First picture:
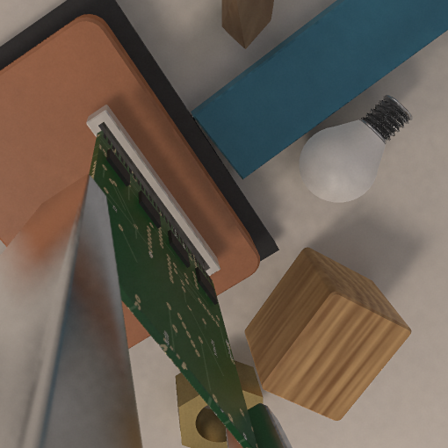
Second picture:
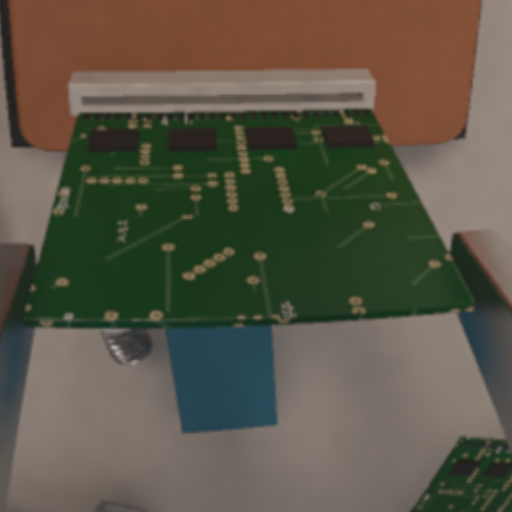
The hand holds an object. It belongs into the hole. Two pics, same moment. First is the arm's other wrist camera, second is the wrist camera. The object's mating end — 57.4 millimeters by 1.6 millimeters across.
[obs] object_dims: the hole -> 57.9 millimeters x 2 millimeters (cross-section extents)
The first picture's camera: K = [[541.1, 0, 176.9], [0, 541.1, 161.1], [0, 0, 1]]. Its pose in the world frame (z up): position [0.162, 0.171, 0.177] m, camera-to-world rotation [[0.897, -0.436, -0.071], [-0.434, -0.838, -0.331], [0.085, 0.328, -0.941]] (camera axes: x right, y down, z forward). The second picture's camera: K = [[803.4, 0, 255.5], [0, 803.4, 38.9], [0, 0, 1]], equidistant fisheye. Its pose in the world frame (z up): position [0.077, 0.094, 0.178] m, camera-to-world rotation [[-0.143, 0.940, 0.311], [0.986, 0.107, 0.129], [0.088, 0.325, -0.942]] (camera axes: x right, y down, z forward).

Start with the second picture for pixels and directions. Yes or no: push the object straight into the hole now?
Yes. It's lined up and straight, so push it straight in.

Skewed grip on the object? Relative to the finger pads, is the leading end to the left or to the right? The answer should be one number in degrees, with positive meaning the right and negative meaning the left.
0
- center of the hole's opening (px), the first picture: [157, 200]
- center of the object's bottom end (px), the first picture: [158, 211]
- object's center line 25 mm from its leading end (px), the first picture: [163, 253]
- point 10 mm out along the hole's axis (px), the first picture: [159, 214]
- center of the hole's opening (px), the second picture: [223, 99]
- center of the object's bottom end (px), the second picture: [225, 114]
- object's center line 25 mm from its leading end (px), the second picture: [234, 175]
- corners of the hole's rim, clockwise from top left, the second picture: [83, 96], [361, 92], [360, 101], [83, 105]
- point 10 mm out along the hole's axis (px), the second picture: [226, 120]
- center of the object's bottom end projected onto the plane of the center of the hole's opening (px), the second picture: [223, 99]
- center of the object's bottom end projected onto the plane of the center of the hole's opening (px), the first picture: [157, 200]

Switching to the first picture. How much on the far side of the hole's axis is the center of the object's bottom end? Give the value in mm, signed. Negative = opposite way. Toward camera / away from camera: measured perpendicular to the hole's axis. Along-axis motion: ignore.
0.0
